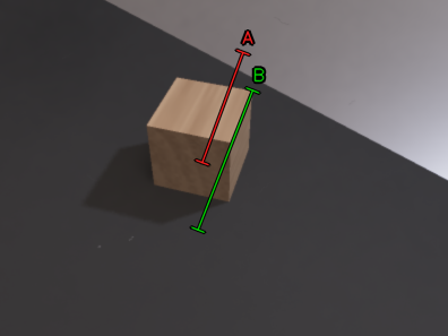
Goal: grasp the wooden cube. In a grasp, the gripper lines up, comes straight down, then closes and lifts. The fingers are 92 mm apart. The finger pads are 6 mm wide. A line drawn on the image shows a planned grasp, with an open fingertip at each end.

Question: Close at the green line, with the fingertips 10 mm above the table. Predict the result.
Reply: It's held firmly, and lifts cleanly.
